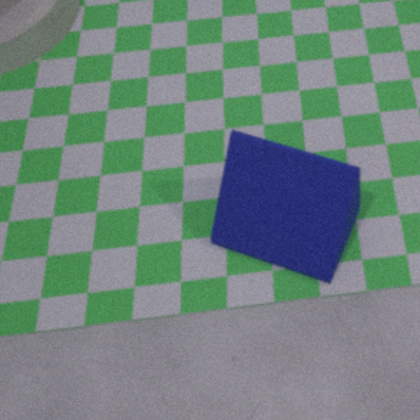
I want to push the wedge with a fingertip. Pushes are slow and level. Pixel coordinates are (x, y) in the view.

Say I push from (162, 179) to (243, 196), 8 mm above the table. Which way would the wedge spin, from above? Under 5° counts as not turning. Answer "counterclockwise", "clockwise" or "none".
none

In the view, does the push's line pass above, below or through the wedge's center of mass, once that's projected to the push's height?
Through it

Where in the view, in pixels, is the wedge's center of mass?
(288, 203)

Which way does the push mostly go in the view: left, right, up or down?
right
